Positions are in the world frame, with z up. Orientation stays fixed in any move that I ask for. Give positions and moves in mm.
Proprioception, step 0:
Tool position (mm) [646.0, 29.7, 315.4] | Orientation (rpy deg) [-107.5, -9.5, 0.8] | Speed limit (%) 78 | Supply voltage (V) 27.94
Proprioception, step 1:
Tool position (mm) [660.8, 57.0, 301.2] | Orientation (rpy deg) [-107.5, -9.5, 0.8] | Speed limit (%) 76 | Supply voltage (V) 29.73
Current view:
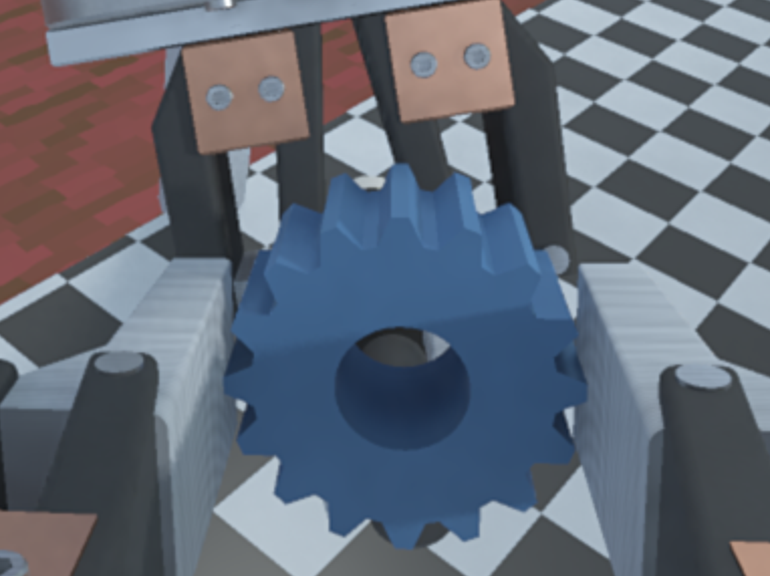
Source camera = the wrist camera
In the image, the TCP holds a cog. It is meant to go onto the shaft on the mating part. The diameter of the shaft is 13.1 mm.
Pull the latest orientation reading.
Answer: [-107.5, -9.5, 0.8]

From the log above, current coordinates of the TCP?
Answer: [660.8, 57.0, 301.2]

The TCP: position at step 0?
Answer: [646.0, 29.7, 315.4]
